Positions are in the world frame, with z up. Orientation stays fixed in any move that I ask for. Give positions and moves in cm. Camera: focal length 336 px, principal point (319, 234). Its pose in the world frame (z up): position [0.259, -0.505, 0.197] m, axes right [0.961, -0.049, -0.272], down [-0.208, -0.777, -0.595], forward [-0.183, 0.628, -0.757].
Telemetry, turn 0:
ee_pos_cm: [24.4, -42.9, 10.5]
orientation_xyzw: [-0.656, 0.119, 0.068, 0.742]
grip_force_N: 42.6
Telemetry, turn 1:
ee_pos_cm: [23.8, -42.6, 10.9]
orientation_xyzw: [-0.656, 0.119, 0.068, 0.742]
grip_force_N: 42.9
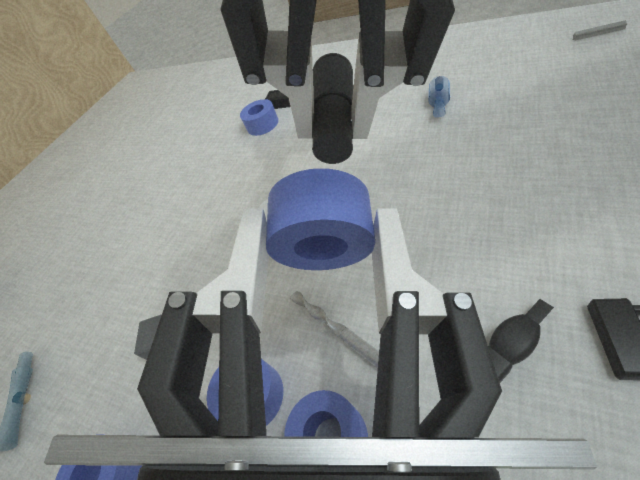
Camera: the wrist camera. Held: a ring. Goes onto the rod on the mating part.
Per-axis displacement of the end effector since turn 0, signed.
[-0.6, 0.3, 0.4]

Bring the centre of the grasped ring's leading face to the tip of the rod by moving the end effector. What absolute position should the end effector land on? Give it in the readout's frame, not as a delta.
[24.5, -39.6, 10.8]
